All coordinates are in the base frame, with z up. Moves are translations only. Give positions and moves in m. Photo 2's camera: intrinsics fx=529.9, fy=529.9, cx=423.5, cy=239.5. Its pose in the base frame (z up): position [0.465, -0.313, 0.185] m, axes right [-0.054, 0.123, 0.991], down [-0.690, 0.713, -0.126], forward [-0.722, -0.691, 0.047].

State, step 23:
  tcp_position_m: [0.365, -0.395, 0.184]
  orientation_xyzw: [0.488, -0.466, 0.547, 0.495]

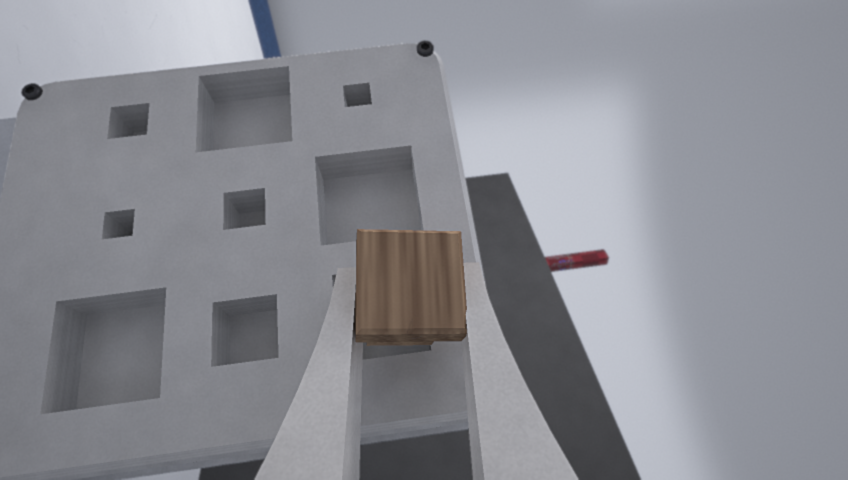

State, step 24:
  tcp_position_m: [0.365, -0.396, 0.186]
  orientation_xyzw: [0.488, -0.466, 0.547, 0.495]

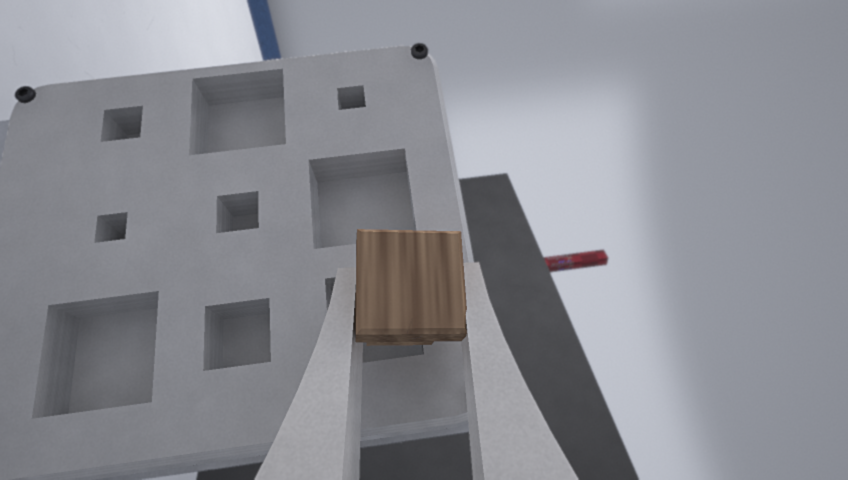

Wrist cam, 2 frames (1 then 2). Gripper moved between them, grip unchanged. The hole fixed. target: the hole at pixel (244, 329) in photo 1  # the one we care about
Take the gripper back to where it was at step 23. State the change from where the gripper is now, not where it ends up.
[0.000, 0.001, -0.002]
